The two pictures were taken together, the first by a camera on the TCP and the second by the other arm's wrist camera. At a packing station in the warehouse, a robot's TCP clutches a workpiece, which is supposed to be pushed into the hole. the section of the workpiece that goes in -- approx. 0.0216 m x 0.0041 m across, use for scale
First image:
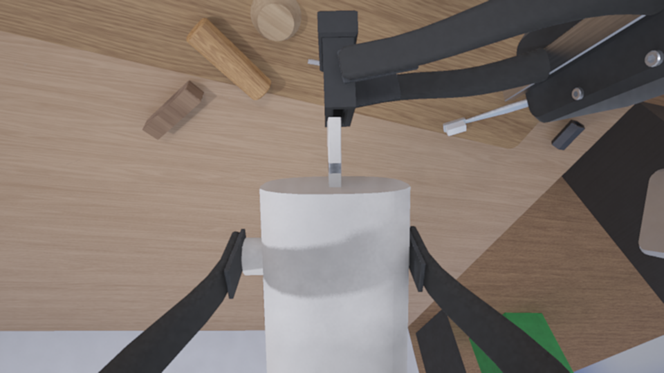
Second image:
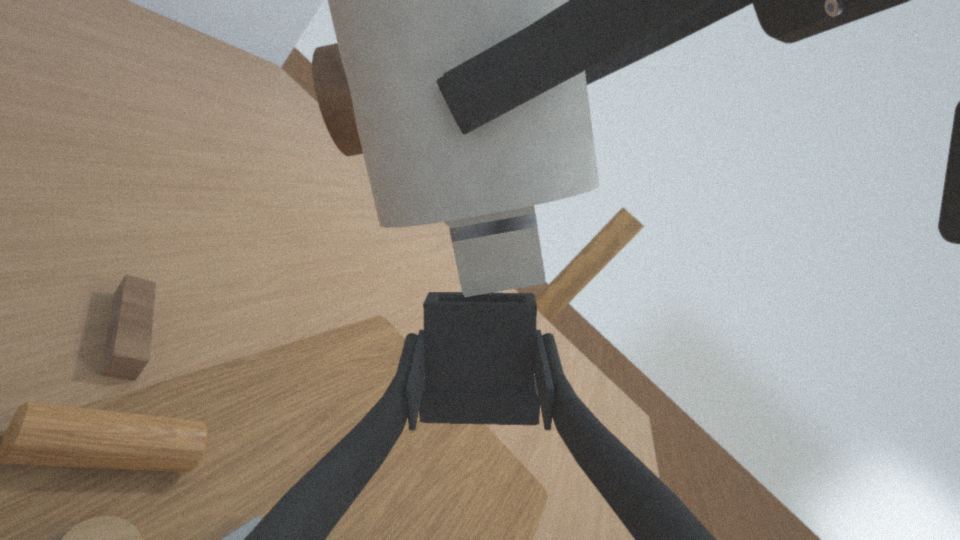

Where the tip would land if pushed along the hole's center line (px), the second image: [504, 296]
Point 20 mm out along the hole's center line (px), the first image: [340, 171]
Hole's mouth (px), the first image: [338, 118]
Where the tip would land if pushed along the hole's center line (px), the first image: [333, 113]
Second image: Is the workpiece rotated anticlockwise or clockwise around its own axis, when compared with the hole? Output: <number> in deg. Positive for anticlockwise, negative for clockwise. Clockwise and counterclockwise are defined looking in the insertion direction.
-1
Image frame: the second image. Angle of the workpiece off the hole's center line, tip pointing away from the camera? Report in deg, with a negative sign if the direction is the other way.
-1
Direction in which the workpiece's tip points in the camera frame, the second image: [0.18, 0.96, 0.22]
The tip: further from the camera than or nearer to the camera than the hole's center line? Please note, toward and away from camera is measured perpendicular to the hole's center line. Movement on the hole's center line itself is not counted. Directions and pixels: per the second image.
Further
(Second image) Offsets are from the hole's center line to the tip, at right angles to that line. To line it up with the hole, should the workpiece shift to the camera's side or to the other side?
the camera's side
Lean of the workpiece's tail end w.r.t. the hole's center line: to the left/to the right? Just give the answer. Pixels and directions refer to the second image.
Left
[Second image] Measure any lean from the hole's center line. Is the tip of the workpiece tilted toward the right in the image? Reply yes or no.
yes
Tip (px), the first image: [333, 119]
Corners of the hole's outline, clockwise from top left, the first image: [333, 109], [346, 109], [343, 125], [332, 125]
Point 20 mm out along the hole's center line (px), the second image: [480, 220]
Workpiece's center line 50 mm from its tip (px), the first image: [335, 256]
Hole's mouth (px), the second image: [480, 298]
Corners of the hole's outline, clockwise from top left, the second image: [438, 295], [523, 296], [524, 301], [436, 300]
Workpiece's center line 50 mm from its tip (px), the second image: [468, 87]
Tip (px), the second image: [504, 288]
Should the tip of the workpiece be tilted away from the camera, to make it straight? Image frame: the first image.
Yes
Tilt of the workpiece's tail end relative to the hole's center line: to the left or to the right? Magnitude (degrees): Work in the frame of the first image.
Left, 1°
